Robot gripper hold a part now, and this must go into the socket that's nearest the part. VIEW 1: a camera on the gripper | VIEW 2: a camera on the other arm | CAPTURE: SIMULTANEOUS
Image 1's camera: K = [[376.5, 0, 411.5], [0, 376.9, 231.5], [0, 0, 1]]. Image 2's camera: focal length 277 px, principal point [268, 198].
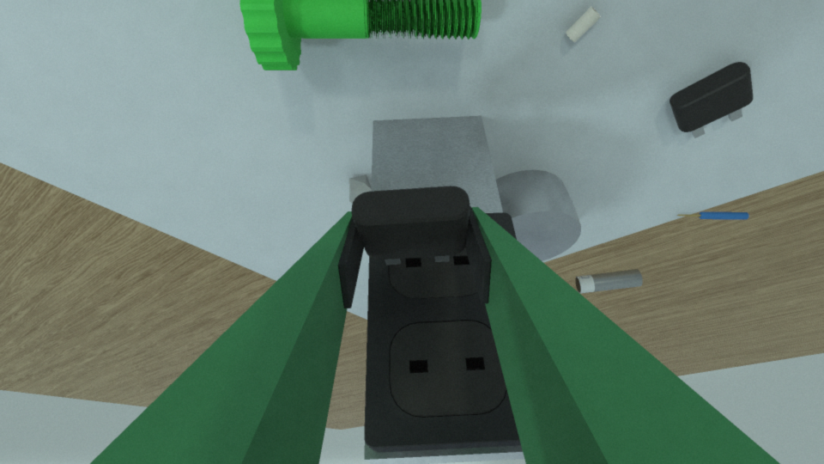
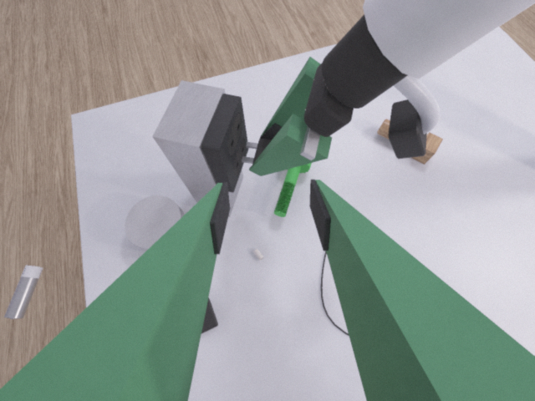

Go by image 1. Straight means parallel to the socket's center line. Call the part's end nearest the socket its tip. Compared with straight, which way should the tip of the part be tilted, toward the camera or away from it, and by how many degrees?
Toward the camera, 4°

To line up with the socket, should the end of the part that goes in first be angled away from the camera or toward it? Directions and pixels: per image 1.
toward

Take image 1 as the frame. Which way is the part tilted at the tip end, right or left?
Right

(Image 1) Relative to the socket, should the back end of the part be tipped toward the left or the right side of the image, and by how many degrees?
Toward the right side, 3 degrees

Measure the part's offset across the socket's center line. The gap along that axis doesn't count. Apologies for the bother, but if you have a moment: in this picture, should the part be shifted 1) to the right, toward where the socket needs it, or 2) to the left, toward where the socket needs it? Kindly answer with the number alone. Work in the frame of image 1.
1

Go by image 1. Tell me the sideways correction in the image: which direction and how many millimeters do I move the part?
Right, 9 mm

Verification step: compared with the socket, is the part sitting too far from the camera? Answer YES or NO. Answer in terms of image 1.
NO

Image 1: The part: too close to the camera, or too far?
Too close

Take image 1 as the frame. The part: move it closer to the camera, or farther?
Farther
